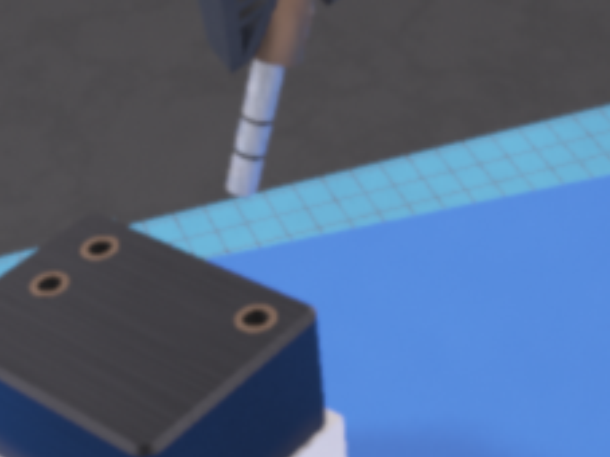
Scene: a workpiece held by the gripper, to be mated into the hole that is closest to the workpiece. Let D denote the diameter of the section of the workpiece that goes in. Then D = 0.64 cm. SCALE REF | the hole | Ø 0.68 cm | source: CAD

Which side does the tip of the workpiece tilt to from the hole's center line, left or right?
Left
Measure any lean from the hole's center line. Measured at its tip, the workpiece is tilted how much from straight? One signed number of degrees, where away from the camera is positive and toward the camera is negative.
-6°
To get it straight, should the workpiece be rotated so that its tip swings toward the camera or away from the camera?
Away from the camera
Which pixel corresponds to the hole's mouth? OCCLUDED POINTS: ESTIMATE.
(256, 318)
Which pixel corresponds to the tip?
(240, 193)
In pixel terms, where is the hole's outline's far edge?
(254, 309)
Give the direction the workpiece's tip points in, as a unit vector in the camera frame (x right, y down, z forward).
[-0.18, 0.75, 0.64]
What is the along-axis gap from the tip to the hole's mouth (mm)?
36.3 mm
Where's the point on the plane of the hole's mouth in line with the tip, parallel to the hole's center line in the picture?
(258, 326)
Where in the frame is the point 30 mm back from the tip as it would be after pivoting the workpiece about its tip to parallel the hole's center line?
(222, 60)
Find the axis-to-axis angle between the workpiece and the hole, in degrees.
20 degrees
